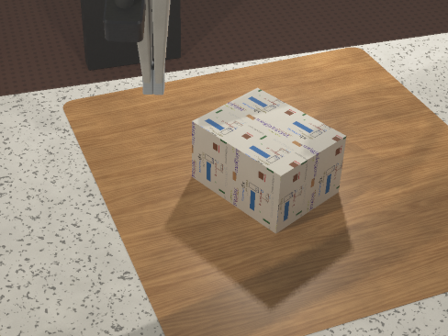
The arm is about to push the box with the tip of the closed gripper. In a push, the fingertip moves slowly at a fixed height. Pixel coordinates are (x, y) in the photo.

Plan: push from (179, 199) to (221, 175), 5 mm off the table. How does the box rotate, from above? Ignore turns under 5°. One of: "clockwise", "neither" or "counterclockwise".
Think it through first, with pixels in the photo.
In the photo, it goes mostly right.
The center of mass is at (266, 157). Projected to the push's height, it's at (264, 180).
The push's line passes above the center of mass.
Pushing right, above the center of mass, turns it clockwise.
Answer: clockwise
